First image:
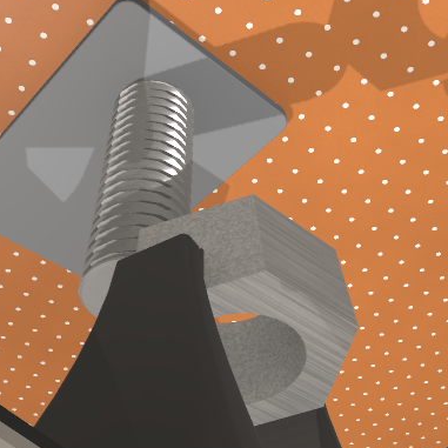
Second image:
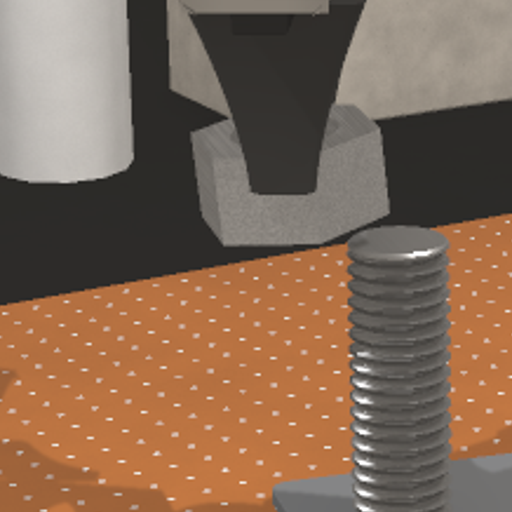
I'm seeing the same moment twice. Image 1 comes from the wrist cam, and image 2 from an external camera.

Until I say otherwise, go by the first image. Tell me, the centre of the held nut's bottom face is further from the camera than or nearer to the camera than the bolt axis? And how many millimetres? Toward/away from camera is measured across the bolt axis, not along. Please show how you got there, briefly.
The first image: leading end at (228, 280), bolt at (133, 297)
The second image: leading end at (295, 216), bolt at (398, 239)
Let g be the gap along the axis, d the offset away from the first image's camera, and s the offset to the right in the first image
s ≈ 19.6 mm
In the first image it looks -4.8 mm out along the axis: 0.77 g + 0.63 d - 0.05 s = -4.8
In the second image it looks -23.2 mm across the axis (right is positive): 0.6 d - 0.8 s = -23.2
Solving: g = 5.3 mm, d = -12.5 mm
So: 12.5 mm nearer
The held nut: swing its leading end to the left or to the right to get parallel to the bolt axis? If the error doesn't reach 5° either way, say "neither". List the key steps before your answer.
Leading end at (228, 280)
20 mm back along its center line: (237, 360)
If it were straight, that would be at (231, 366)
The difference has a component of 5.4 px to the right
At about 5.62 px/mm, that's 5.4 / 5.62 = 1.0 mm
Its tail end leans asin(1.0 / 20) = 3° that way, so its leading end points to the left
So: neither
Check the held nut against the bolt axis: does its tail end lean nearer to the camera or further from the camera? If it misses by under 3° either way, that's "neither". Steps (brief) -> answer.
If it were straight, the held nut would be seen about 49° from end-on
It's seen about 45° from end-on
Its tail end leans 49 - 45 = 4° nearer to the camera, so its leading end points further from the camera
So: Nearer
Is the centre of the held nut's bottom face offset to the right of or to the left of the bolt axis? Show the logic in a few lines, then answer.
Leading end at (228, 280), bolt at (133, 297)
Gap along the axis ≈ 5.4 mm
Pushed straight on, it lands at (228, 260)
Its miss has a component of 93.3 px to the right
Scale that way ≈ 4.76 px/mm
Offset = 93.3 / 4.76 = 19.6 mm
So: Right
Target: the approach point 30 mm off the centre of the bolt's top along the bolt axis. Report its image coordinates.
(118, 426)
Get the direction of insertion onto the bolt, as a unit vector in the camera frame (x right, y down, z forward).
[-0.04, -0.63, 0.77]
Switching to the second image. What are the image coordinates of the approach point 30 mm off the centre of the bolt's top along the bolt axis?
(396, 111)
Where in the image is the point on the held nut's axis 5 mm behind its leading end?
(292, 195)
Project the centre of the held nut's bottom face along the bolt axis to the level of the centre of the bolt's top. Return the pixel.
(295, 239)
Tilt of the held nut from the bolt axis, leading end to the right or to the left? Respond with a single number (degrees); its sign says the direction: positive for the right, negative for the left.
+5
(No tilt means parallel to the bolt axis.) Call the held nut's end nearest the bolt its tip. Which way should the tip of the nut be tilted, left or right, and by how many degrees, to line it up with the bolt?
Left, 5 degrees
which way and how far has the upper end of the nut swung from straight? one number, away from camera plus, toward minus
-2°
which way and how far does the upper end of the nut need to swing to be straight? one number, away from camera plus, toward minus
+2°
